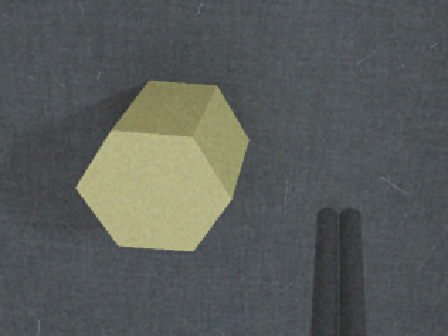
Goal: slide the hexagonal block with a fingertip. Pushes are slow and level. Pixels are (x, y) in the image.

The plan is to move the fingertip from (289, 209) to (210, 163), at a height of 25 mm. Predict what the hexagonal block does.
It slides, and turns counterclockwise by about 20° (seen from above).
